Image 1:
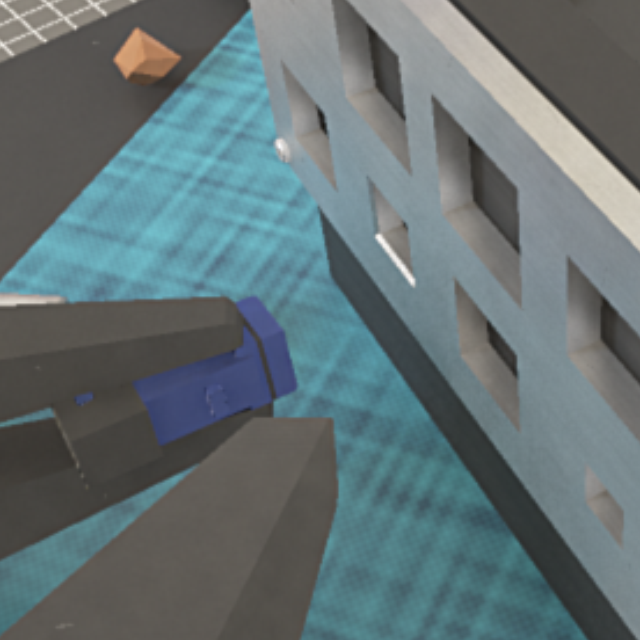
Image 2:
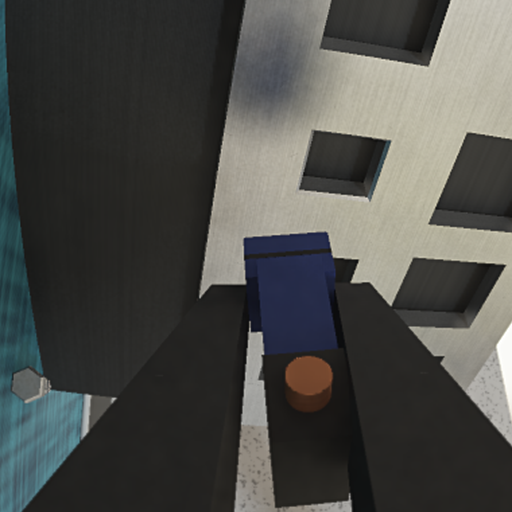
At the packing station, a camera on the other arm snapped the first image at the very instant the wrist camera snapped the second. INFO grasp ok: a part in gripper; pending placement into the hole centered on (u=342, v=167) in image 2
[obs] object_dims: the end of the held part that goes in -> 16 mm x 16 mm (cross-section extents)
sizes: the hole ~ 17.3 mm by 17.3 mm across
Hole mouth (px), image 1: [390, 231]
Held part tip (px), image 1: [277, 341]
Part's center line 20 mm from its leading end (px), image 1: [187, 379]
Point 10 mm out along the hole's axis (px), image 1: [348, 248]
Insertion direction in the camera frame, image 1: [0.84, -0.37, 0.40]
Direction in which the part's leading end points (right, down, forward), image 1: [0.84, -0.35, 0.42]
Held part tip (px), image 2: [286, 262]
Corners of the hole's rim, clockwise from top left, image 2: [314, 132], [387, 142], [367, 199], [299, 192]
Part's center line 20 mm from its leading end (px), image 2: [296, 342]
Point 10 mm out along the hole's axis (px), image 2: [348, 194]
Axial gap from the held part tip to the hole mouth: 30 mm
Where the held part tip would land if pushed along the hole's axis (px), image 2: [278, 170]
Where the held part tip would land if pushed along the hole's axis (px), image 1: [402, 285]
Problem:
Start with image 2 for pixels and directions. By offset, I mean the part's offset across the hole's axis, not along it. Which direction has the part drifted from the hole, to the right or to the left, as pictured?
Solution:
It has drifted to the left.
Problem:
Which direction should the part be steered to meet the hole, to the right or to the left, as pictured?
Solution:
It should be steered to the right.
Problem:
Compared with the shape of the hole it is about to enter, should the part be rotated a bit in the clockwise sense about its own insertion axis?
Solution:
Yes
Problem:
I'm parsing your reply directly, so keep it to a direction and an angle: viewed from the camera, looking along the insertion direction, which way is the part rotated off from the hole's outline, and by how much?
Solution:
counterclockwise 12°
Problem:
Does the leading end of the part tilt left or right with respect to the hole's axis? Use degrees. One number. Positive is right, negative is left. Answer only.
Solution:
-2
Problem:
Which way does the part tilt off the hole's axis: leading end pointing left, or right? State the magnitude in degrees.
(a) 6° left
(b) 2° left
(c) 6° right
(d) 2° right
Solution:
b
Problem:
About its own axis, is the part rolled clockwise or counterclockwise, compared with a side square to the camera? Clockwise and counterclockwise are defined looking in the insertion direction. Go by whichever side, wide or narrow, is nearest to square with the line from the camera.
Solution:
Clockwise
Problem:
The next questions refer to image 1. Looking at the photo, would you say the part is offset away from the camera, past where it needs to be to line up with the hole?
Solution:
Yes
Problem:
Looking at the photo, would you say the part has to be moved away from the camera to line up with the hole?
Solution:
No
